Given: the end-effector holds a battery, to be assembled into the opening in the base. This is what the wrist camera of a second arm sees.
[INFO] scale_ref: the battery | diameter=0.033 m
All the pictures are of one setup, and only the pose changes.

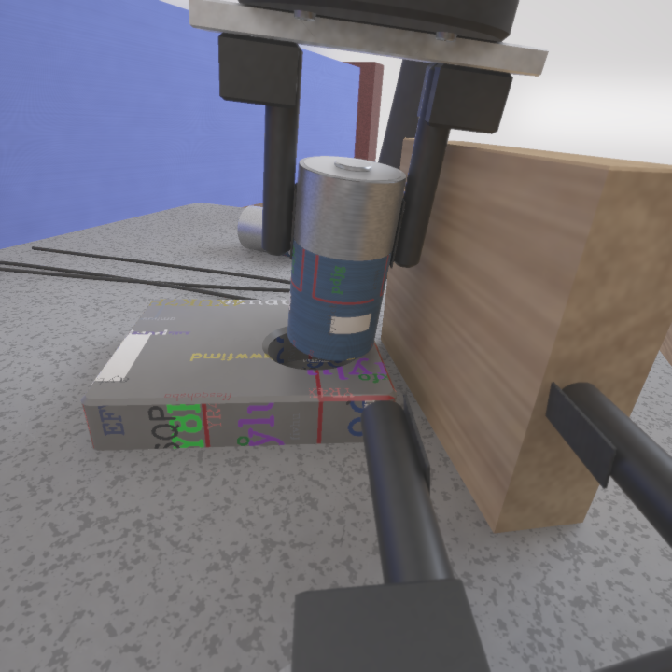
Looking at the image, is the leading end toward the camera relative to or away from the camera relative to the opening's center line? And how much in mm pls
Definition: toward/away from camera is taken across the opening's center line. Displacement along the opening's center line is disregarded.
1 mm away

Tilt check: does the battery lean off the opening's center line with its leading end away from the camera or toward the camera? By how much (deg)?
6° away
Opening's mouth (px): [312, 344]

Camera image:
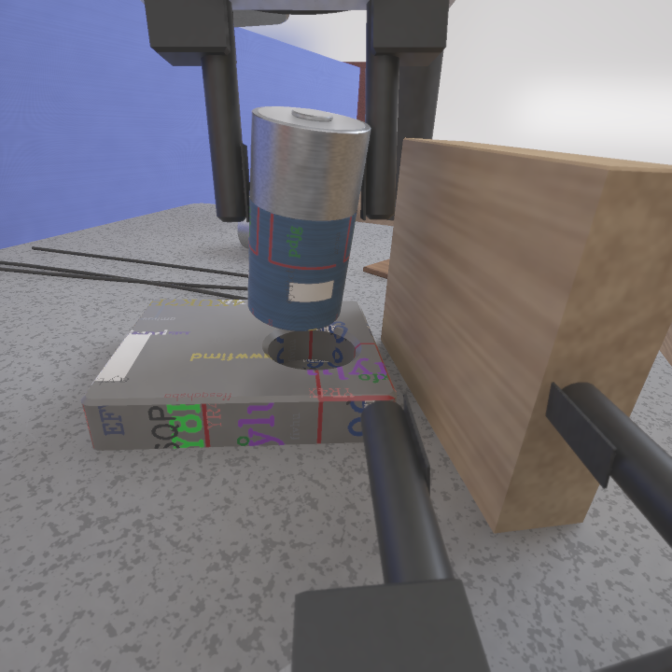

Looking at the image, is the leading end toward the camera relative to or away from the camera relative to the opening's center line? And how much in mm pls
2 mm toward

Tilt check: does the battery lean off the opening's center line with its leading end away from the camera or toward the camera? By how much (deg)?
9° away
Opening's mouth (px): [312, 344]

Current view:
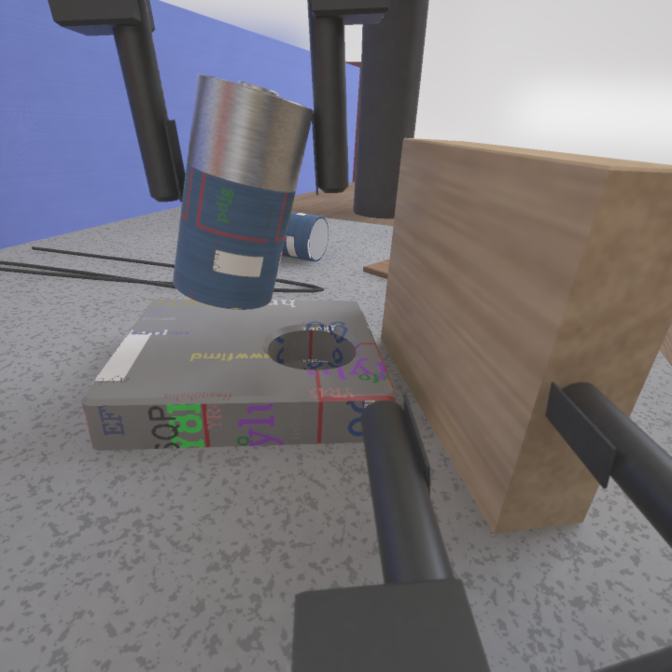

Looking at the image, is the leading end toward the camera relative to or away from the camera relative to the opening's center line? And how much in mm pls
1 mm toward
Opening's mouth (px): [312, 344]
